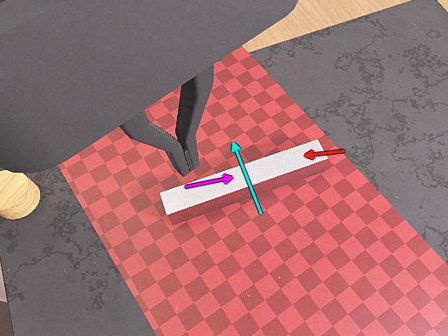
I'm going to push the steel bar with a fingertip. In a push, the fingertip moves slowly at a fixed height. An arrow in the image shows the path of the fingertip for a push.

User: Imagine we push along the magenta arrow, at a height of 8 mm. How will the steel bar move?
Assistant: It slides along with almost no turn.
